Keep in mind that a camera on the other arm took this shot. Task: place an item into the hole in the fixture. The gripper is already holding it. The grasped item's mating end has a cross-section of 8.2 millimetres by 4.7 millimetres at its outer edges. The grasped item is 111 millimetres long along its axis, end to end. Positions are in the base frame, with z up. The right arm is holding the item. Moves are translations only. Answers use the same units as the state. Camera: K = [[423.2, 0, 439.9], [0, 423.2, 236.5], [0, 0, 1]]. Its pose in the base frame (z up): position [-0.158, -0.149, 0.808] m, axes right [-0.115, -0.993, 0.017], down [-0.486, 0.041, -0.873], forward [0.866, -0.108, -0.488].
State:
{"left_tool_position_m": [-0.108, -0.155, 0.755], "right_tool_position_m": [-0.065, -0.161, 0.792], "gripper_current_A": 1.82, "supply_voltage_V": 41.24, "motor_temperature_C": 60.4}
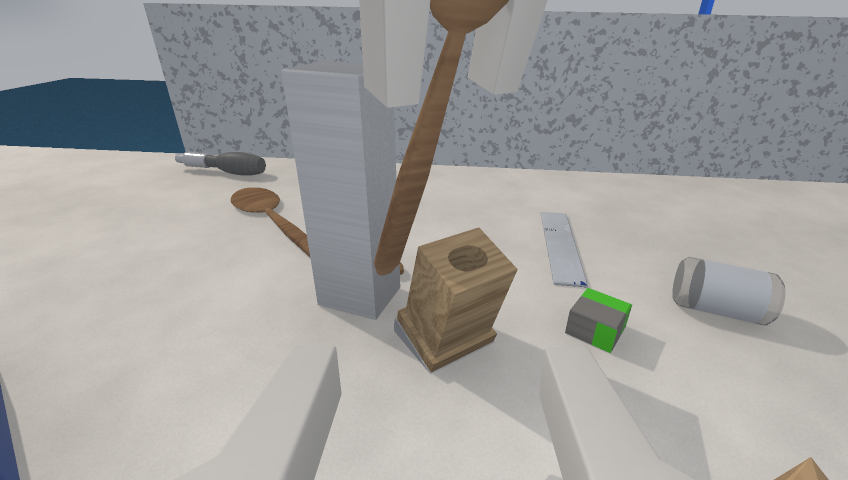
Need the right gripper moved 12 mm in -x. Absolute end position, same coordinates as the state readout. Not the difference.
[-0.077, -0.161, 0.792]
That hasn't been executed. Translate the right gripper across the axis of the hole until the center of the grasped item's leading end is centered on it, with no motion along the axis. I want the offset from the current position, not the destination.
[0.010, -0.027, -0.001]
